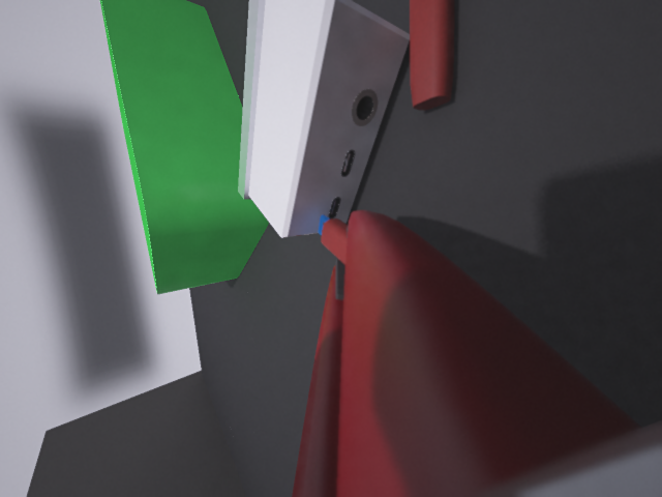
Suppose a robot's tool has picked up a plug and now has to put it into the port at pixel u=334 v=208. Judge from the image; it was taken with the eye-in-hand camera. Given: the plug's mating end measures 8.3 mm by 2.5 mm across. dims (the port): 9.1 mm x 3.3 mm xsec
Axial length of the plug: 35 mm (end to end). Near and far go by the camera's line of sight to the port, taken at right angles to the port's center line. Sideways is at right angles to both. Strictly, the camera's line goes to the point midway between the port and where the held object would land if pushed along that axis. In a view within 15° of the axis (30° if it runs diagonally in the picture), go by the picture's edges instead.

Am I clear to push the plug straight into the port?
No. Tilt the plug's tail end 5° toward the bottom of the picture and 8° away from the viewer, pivoting on its tip. Shift the plug 8.2 mm toward the top of the picture and 1.5 mm away from the viewer. Then slide it straight in.

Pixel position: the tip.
(321, 224)

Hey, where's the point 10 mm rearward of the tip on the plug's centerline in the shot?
(335, 235)

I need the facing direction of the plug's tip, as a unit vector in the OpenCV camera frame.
[-0.54, -0.49, 0.69]

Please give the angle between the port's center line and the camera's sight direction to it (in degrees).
48

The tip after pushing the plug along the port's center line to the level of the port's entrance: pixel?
(318, 221)
